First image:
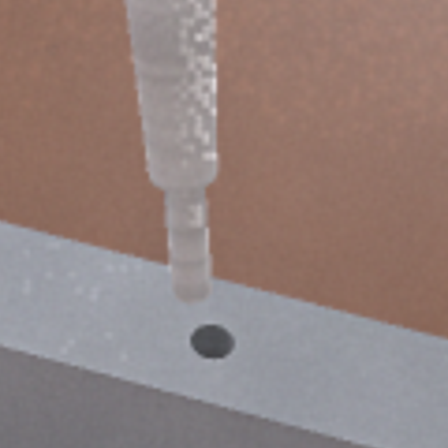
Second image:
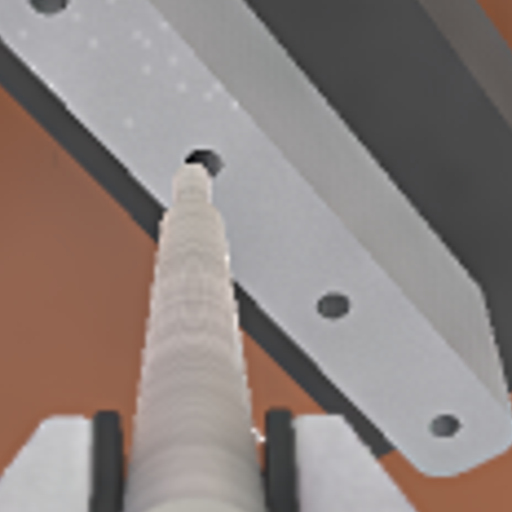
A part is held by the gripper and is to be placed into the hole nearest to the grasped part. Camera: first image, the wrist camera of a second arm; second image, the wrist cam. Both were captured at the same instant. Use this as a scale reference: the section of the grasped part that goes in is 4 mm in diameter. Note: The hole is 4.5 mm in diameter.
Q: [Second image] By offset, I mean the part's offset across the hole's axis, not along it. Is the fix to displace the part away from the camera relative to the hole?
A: Yes

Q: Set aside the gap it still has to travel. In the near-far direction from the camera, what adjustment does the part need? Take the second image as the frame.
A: Move it farther from the camera.

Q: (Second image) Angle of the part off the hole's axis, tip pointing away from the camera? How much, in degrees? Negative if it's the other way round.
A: 15

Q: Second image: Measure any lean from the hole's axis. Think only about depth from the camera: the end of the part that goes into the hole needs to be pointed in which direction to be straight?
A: Toward the camera

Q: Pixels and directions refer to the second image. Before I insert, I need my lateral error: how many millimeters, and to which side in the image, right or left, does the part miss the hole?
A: 1 mm, left

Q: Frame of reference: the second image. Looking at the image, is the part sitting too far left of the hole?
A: Yes
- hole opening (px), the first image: (212, 341)
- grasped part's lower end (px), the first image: (192, 291)
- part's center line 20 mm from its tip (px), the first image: (179, 124)
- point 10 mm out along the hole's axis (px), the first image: (223, 278)
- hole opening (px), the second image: (203, 164)
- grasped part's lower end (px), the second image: (192, 178)
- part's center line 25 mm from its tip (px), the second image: (192, 269)
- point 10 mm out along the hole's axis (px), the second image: (204, 215)
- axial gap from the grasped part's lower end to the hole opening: 6 mm
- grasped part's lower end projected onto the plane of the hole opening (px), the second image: (191, 147)
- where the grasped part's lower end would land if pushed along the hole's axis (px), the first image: (186, 331)
